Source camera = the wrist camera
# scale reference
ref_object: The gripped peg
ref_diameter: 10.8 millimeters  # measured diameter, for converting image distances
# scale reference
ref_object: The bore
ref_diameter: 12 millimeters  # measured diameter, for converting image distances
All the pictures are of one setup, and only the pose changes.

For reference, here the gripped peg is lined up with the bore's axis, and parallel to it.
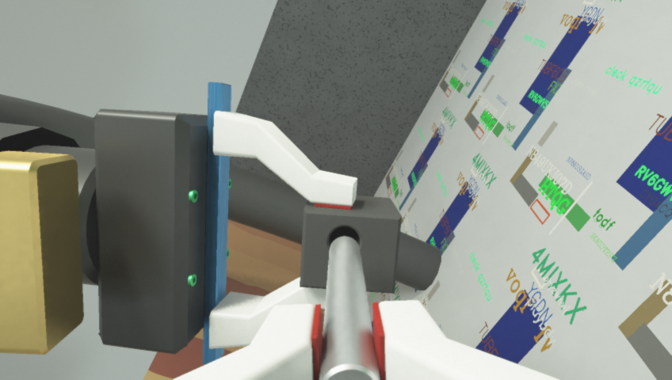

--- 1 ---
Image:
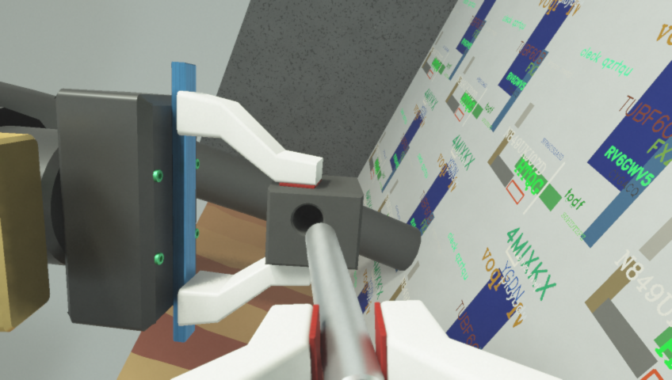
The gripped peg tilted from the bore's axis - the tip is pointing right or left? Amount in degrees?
Left, 5°
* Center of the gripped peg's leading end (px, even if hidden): [320, 237]

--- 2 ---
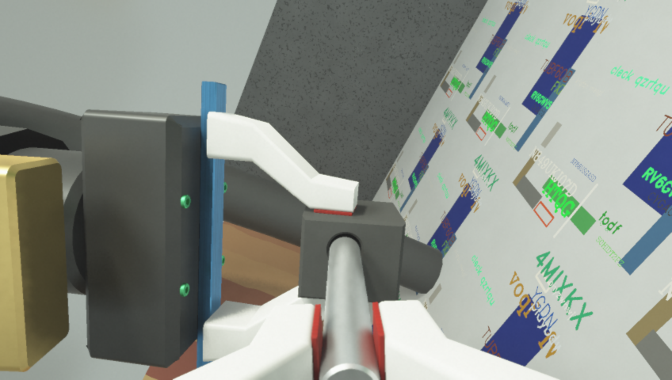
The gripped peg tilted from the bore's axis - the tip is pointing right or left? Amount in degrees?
0°
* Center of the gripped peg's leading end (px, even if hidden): [344, 251]

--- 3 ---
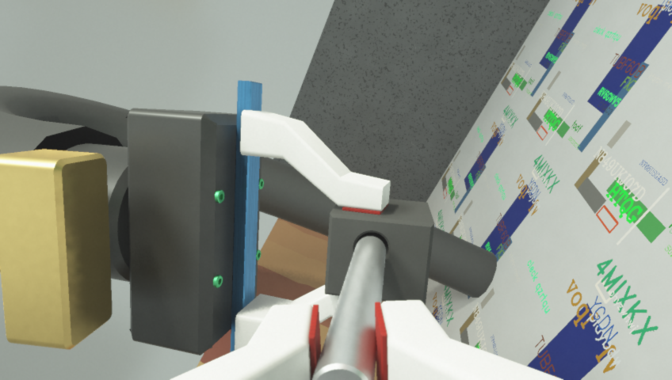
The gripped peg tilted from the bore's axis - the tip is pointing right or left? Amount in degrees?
0°
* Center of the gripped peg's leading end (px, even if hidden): [370, 250]

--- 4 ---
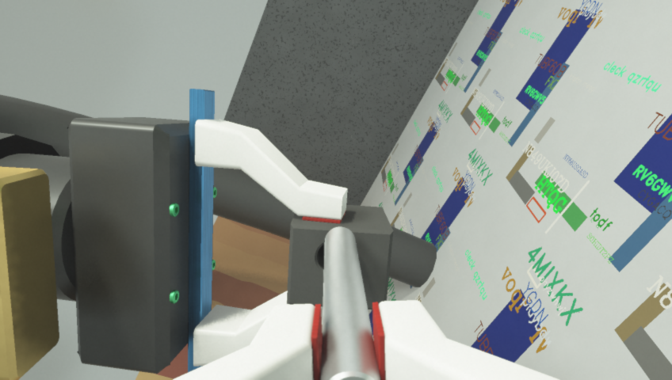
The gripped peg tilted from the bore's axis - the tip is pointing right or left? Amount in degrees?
Left, 1°
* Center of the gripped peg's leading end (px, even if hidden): [340, 240]
